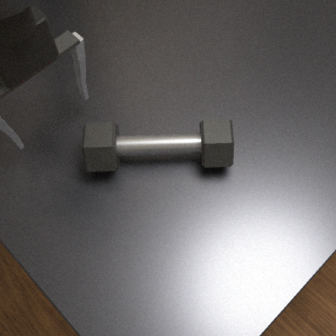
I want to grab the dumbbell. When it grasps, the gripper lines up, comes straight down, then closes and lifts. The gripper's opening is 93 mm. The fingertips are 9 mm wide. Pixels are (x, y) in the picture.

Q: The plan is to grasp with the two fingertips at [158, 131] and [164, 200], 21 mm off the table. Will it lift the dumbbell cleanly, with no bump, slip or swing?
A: Yes.
